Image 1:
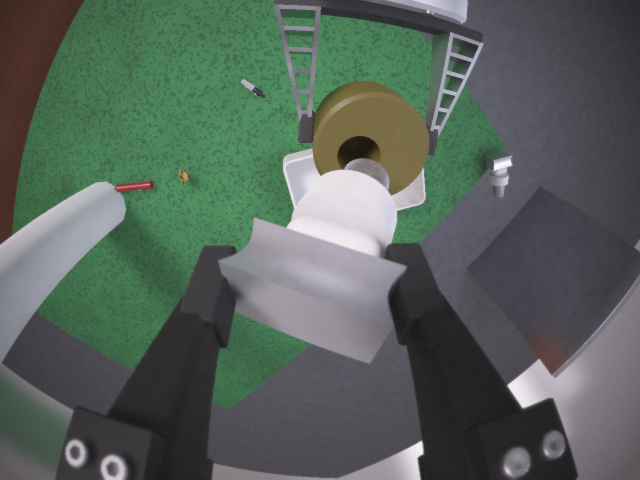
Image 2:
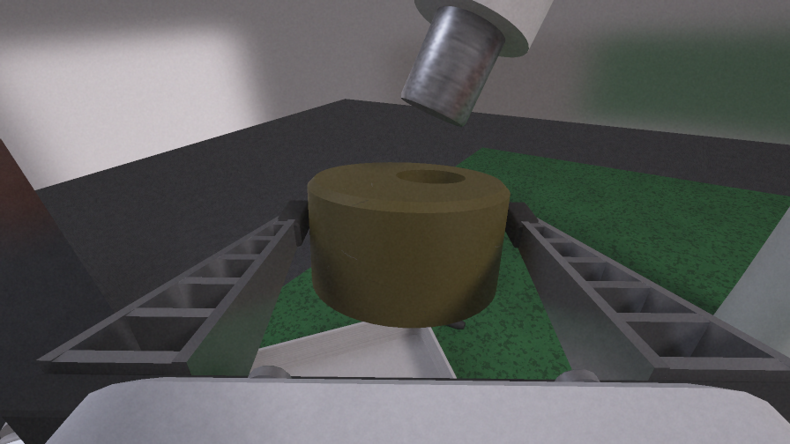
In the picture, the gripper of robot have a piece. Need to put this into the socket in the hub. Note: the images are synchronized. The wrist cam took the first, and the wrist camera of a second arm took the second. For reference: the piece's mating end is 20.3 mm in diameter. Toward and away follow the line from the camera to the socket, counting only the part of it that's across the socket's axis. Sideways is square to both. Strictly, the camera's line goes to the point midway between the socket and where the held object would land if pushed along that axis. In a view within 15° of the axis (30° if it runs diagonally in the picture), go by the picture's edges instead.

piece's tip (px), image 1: x=366, y=179
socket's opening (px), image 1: x=359, y=156
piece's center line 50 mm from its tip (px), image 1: x=325, y=263
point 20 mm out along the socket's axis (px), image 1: x=366, y=176
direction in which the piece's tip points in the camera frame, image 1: [0.36, -0.63, 0.69]
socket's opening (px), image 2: x=430, y=176
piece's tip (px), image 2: x=431, y=112
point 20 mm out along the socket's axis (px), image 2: x=435, y=105
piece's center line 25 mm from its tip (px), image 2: x=472, y=23
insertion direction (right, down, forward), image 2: [-0.03, 0.94, 0.33]
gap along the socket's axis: 17.9 mm
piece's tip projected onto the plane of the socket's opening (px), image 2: x=427, y=174
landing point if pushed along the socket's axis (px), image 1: x=359, y=160
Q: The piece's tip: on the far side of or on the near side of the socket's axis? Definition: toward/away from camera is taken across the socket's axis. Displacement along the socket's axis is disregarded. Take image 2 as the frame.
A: far side
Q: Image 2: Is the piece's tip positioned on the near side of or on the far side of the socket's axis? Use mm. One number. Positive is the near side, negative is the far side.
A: -2.3
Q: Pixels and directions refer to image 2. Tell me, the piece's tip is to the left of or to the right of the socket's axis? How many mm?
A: left, 0.8 mm
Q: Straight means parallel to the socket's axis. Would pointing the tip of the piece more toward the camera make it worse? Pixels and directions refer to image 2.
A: Yes
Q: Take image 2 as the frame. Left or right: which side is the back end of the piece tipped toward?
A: Right
